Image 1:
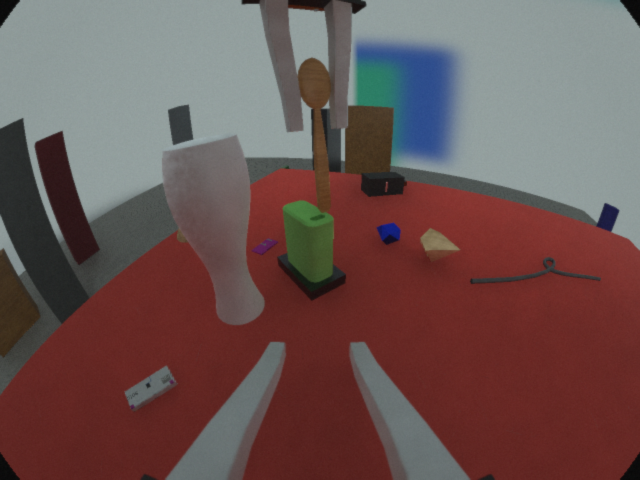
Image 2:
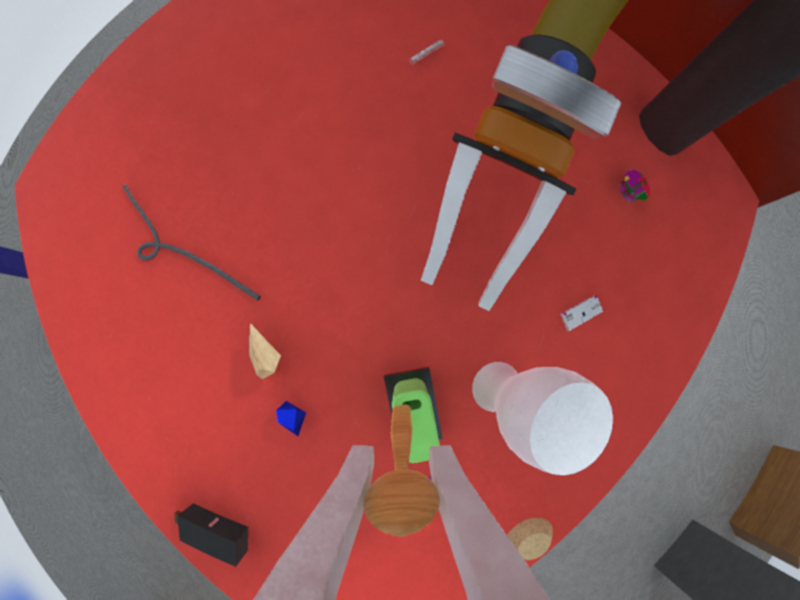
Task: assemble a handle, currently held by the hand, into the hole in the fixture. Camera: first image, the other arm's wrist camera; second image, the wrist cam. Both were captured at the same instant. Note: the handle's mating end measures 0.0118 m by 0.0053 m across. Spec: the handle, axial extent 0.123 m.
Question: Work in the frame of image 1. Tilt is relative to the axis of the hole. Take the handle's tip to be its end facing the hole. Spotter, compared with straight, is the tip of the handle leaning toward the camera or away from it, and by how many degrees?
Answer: Toward the camera, 6°
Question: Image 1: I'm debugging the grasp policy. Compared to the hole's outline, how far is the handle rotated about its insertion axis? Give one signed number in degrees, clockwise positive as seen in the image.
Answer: 7°
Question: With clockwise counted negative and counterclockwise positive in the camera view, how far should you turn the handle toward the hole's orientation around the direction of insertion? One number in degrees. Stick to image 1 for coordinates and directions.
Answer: +7°
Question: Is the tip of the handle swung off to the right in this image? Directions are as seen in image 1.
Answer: Yes.
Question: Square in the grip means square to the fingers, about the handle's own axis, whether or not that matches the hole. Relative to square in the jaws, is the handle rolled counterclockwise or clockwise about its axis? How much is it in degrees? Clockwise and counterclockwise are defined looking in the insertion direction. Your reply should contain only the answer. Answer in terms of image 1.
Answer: counterclockwise, 5°
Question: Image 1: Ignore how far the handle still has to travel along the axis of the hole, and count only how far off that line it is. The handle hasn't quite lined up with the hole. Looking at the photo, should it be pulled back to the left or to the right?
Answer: It should be pulled back to the left.
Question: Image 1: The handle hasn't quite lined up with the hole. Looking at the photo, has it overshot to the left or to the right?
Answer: It has overshot to the right.
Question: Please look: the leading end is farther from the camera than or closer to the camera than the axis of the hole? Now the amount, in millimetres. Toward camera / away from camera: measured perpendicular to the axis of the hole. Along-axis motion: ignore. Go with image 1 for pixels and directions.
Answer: farther, 3.1 mm
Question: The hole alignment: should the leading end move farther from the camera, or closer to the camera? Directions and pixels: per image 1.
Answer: closer
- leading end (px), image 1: [324, 211]
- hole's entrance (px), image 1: [317, 217]
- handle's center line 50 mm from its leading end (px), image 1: [320, 149]
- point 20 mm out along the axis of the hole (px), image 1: [317, 194]
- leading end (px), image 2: [401, 407]
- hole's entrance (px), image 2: [411, 405]
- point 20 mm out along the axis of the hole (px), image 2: [412, 412]
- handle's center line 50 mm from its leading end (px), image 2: [401, 439]
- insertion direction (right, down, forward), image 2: [0.00, 0.09, 1.00]
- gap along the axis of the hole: 3.7 mm
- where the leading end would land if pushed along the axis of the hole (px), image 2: [401, 405]
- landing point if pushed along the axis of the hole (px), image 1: [324, 215]
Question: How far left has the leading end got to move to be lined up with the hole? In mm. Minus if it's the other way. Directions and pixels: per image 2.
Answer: -6.7
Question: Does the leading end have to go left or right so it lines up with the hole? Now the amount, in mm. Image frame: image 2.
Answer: right, 6.7 mm
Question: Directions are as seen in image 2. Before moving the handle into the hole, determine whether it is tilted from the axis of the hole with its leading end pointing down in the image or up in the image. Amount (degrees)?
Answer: up, 7°
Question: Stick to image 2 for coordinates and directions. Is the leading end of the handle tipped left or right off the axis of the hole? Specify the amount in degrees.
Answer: 0°
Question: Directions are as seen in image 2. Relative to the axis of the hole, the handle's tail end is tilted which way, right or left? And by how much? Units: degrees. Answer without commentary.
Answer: 0°
